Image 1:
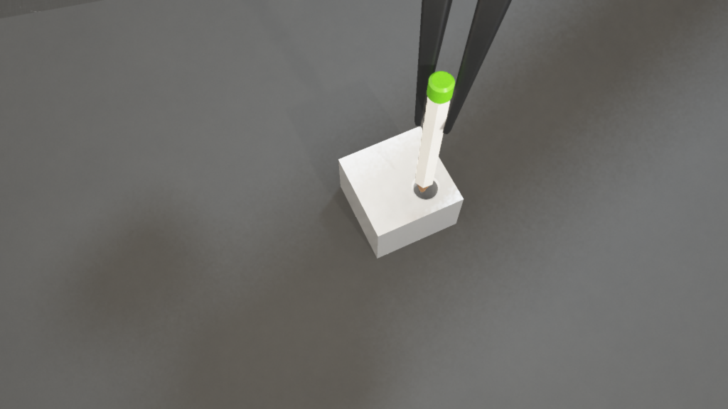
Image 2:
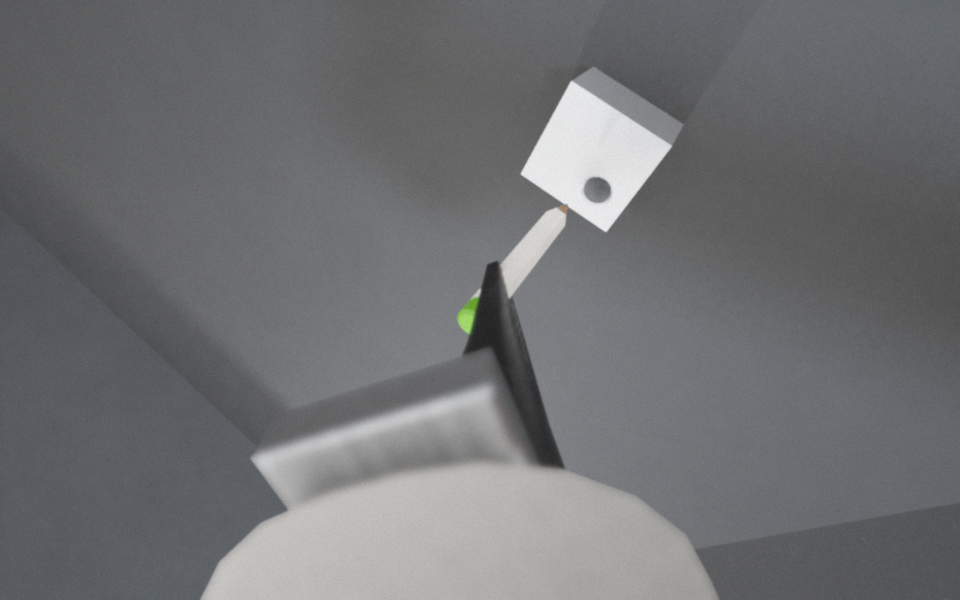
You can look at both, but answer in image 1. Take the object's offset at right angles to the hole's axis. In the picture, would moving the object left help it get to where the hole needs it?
No
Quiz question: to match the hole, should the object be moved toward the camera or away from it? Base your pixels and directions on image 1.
Away from it
